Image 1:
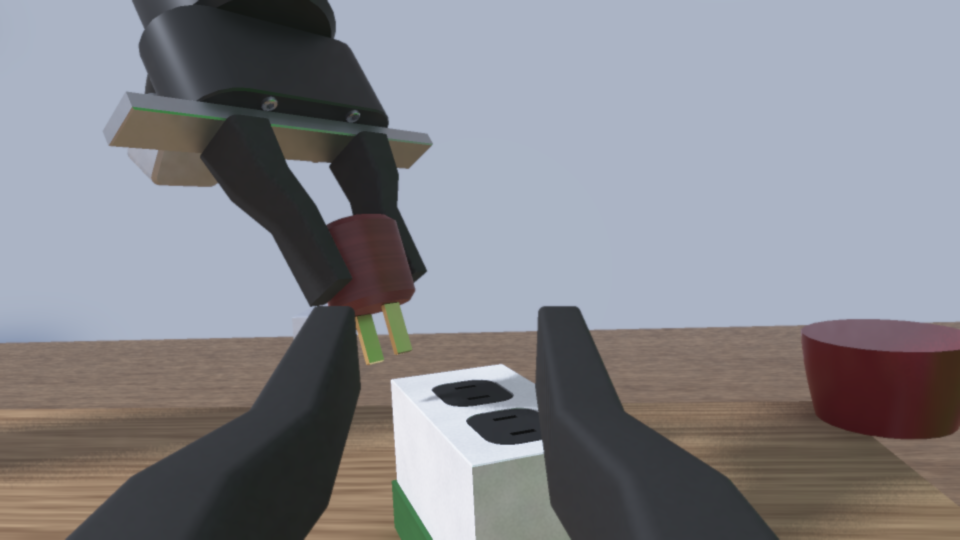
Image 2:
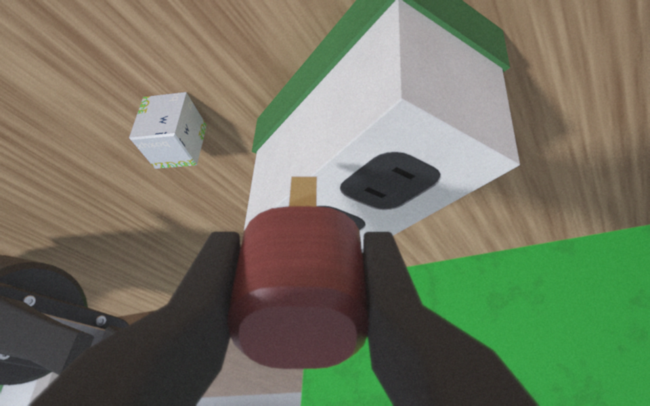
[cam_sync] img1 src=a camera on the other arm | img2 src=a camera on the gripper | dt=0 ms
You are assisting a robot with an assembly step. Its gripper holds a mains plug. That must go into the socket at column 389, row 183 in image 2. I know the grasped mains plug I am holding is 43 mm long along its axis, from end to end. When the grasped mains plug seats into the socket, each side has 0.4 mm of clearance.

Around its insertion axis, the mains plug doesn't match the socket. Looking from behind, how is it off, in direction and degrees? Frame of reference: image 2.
Counter-clockwise by 34°
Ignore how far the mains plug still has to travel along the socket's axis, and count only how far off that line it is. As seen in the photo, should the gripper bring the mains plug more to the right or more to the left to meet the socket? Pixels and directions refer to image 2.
It should bring it more to the right.
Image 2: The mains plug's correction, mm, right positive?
22.5 mm
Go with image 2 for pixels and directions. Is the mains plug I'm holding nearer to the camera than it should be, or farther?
It's nearer than it should be.
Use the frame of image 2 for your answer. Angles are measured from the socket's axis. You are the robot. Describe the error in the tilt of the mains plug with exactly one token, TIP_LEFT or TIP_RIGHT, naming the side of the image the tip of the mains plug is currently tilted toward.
TIP_LEFT
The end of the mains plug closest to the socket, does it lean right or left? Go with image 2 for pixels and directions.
It leans left.
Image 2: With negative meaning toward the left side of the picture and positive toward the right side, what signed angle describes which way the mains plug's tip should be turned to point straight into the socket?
+4°
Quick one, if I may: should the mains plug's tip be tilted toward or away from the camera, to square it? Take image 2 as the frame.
Toward
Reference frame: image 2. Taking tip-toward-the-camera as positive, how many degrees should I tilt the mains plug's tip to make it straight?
20 degrees
